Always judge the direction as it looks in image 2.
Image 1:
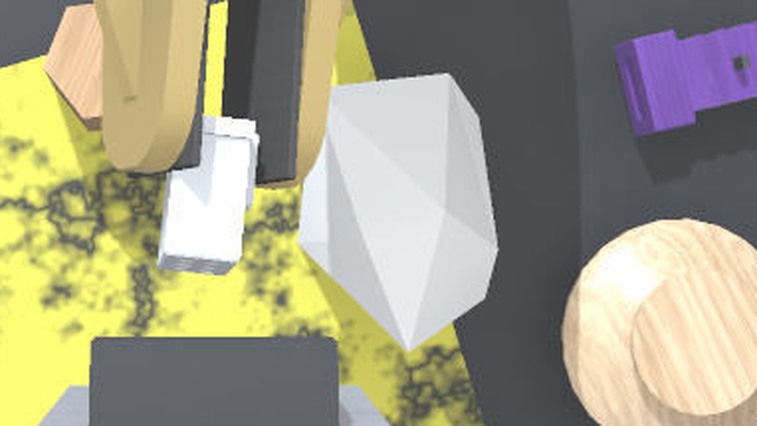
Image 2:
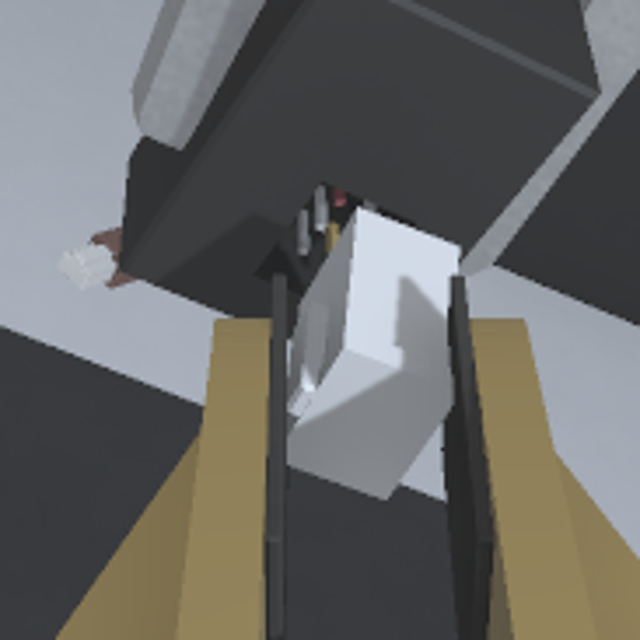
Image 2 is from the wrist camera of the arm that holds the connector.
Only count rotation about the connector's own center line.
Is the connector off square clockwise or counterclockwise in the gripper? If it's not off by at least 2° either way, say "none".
Clockwise
